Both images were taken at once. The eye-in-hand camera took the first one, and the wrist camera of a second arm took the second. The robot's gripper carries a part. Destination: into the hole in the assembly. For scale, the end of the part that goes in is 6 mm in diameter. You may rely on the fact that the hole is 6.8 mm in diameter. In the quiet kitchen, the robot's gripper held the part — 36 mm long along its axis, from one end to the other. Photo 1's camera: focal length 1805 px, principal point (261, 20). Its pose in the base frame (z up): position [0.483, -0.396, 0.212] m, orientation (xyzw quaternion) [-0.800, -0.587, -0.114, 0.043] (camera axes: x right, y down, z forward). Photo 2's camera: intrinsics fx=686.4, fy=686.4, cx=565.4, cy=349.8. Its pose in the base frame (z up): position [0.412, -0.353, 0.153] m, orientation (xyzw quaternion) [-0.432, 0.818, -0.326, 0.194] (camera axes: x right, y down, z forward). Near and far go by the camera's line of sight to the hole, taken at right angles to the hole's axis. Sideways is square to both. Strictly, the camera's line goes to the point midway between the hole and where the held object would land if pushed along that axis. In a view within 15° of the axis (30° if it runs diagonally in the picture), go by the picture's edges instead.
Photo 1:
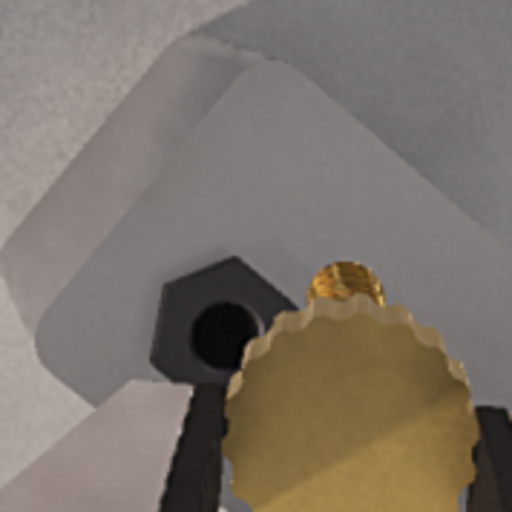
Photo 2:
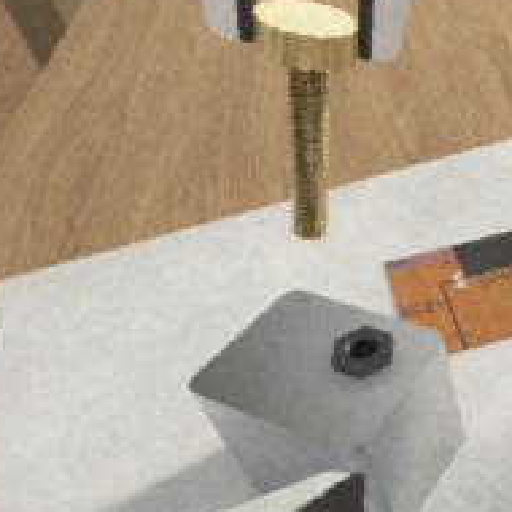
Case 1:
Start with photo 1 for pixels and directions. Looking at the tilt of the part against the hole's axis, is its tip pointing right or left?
Right
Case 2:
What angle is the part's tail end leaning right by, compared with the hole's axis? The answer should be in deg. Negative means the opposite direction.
-16
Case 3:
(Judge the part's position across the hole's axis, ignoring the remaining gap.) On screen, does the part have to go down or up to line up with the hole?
Down
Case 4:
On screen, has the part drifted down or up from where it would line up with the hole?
Up
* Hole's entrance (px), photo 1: (227, 337)
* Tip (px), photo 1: (345, 297)
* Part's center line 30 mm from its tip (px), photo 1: (348, 408)
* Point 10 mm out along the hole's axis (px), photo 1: (250, 362)
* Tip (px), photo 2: (309, 231)
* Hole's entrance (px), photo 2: (362, 347)
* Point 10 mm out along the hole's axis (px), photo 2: (351, 316)
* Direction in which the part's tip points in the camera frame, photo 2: [-0.23, 0.73, 0.64]
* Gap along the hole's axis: 41.8 mm
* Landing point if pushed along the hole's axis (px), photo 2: (367, 387)
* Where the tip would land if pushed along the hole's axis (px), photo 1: (226, 206)
